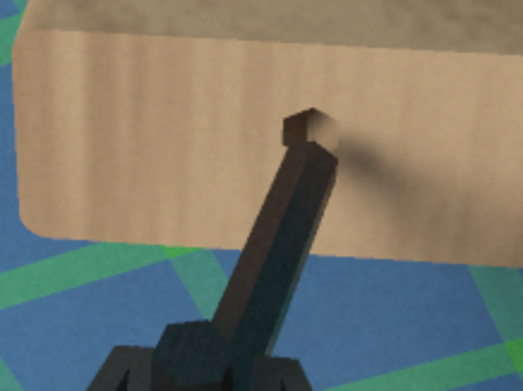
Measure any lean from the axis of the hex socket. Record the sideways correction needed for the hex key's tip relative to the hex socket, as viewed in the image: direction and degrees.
Left, 17°
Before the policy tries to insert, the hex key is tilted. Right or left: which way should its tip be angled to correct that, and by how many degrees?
Left, 17 degrees
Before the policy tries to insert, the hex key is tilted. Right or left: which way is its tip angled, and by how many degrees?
Right, 17 degrees
